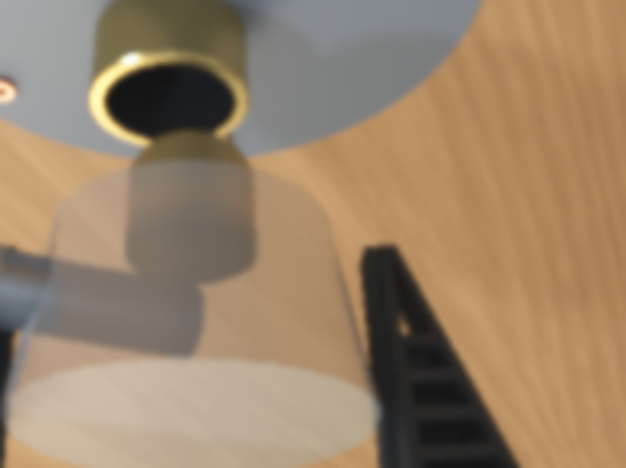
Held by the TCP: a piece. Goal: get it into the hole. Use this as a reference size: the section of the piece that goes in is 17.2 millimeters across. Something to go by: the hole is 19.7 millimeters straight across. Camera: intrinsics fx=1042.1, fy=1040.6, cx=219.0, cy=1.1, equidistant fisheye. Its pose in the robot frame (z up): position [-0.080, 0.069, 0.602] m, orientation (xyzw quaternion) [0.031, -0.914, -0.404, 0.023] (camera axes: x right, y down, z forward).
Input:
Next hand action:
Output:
Shift the piece 3.2 mm left and 1.2 mm farther from the camera. Then slide it straight in.
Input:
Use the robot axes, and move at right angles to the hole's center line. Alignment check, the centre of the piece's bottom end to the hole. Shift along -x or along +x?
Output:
+x
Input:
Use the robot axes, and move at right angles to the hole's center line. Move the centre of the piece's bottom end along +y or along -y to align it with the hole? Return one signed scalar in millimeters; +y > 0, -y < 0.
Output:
1.3
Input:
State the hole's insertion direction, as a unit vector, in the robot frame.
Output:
[0.00, 0.00, -1.00]
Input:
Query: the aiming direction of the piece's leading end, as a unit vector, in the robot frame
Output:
[0.00, 0.00, -1.00]
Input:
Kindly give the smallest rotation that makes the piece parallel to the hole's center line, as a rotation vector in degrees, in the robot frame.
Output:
[0, 0, 0]
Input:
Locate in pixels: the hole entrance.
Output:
(169, 104)
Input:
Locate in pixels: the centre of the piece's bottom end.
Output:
(191, 161)
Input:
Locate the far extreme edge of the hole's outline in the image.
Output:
(169, 142)
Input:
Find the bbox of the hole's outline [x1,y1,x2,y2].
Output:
[101, 62, 237, 142]
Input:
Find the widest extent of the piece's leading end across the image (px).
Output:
105 px
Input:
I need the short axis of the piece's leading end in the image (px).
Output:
57 px
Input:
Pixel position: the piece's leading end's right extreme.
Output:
(243, 161)
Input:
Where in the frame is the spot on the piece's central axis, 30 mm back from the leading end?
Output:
(190, 363)
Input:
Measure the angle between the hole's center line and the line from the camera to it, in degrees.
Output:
53°
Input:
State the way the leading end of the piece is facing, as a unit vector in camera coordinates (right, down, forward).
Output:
[-0.01, -0.74, 0.67]
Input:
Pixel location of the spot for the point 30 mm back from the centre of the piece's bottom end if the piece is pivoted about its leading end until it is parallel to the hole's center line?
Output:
(191, 363)
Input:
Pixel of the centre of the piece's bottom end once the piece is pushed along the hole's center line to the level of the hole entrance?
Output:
(191, 100)
